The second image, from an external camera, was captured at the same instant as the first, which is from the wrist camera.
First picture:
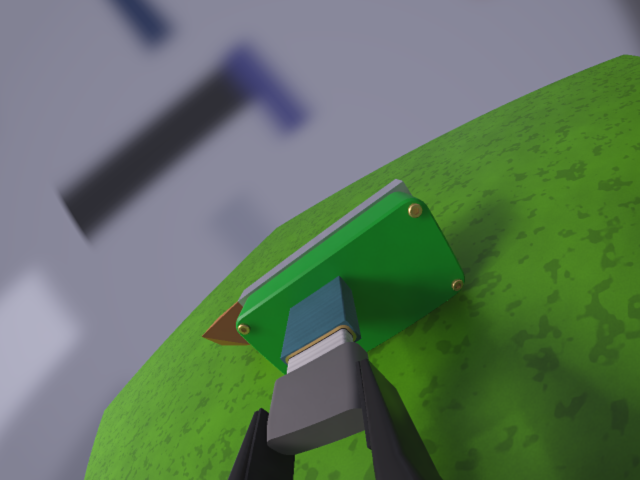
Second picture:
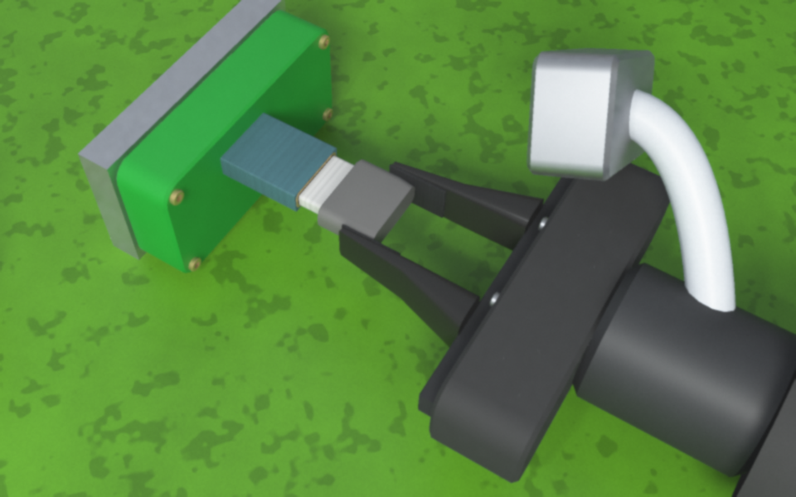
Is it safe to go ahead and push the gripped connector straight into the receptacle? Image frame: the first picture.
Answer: Yes. It's lined up and straight, so push it straight in.
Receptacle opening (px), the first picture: (319, 349)
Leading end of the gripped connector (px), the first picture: (319, 349)
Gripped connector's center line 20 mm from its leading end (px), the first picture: (319, 399)
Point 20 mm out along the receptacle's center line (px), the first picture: (319, 398)
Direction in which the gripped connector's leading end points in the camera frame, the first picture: [0.00, -0.33, 0.94]
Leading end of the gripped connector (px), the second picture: (316, 179)
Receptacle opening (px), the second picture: (316, 179)
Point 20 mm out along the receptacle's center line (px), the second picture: (365, 203)
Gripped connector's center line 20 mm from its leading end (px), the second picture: (365, 204)
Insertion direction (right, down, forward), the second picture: [-0.86, -0.44, 0.28]
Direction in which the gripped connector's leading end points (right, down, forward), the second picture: [-0.86, -0.44, 0.28]
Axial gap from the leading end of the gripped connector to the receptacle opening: 0.0002 m
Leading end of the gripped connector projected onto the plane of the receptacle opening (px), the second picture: (316, 179)
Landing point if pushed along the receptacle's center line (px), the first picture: (319, 349)
